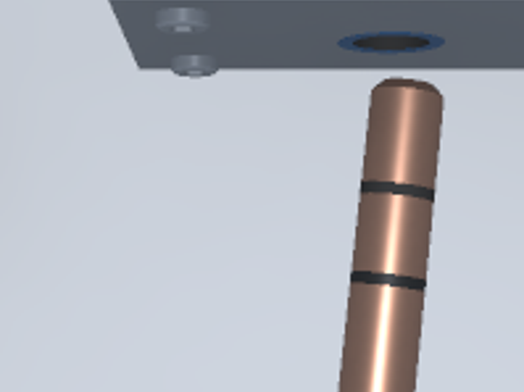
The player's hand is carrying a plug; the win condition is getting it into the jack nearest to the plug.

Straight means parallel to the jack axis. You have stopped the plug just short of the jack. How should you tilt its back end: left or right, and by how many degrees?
Right, 7.0°
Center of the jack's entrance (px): (391, 42)
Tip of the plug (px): (408, 83)
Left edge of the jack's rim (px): (352, 43)
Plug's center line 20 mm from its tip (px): (384, 318)
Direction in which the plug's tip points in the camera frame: [0.12, -0.96, 0.26]
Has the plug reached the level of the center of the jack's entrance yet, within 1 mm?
No
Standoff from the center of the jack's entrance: 3.5 mm
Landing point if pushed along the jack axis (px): (408, 43)
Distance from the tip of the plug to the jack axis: 1.5 mm
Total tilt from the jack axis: 7.0°
